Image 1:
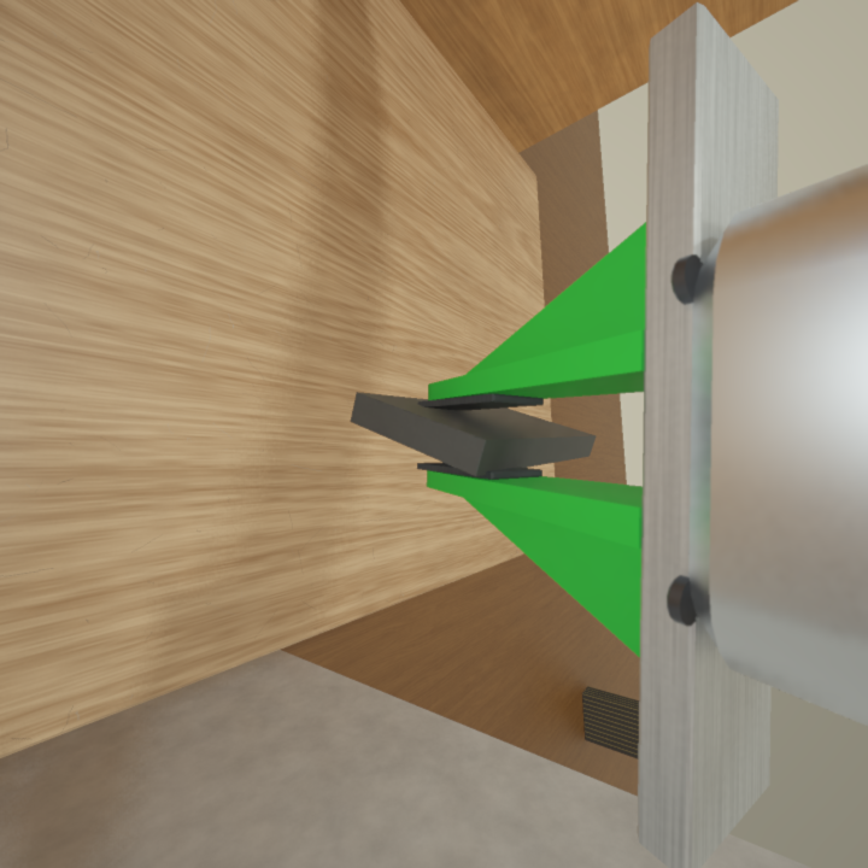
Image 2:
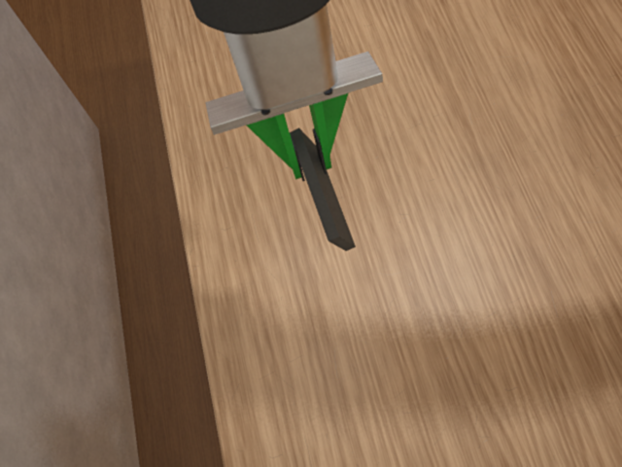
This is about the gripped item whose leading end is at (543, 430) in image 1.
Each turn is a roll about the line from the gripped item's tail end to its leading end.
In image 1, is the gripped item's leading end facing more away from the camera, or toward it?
away

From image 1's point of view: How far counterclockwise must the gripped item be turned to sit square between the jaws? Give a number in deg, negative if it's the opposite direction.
+17.1
